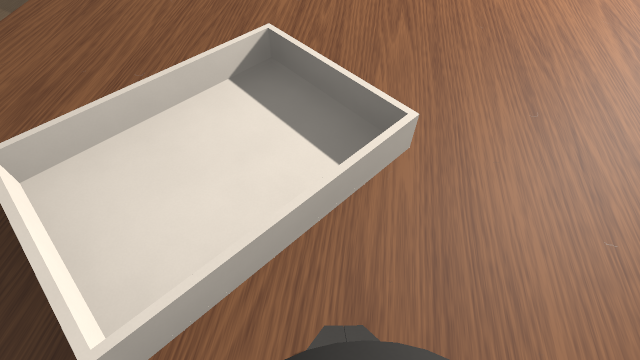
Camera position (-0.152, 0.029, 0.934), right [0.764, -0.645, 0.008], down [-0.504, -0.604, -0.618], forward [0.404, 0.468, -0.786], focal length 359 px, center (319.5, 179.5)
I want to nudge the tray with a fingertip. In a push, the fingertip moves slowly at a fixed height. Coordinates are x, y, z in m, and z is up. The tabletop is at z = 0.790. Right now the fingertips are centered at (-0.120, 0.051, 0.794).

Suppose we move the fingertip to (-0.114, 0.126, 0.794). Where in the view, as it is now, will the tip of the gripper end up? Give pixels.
(246, 198)

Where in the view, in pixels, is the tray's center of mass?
(218, 157)

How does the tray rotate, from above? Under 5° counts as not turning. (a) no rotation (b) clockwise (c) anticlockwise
a

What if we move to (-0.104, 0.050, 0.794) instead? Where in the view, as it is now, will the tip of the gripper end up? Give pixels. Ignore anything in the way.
(375, 307)

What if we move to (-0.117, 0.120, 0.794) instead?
(247, 210)
